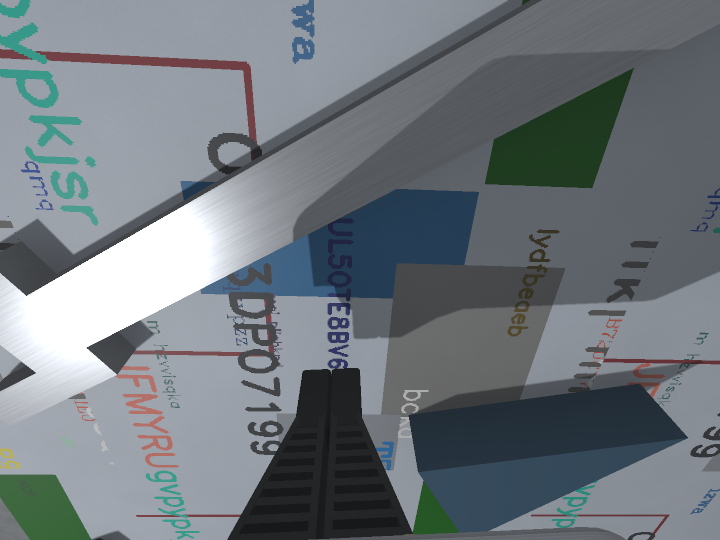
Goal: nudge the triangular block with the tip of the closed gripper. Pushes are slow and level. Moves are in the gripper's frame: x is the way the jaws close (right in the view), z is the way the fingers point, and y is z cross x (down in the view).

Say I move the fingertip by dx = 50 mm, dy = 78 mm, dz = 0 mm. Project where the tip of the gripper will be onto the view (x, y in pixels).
(461, 514)

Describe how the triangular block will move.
It slides, and turns counterclockwise by about 55° (seen from above).

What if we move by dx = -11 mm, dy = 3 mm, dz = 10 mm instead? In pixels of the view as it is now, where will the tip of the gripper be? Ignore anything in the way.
(302, 374)

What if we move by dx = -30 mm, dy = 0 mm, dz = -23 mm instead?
(222, 455)

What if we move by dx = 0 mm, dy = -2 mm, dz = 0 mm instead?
(332, 383)

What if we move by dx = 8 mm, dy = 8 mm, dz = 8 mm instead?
(358, 386)

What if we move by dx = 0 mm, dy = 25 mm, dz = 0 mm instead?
(337, 438)
